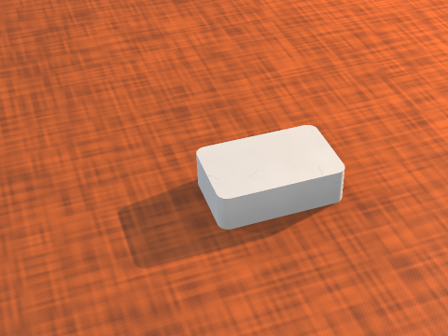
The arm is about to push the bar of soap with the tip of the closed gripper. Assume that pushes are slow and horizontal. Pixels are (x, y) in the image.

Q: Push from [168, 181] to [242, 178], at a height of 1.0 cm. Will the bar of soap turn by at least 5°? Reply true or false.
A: false
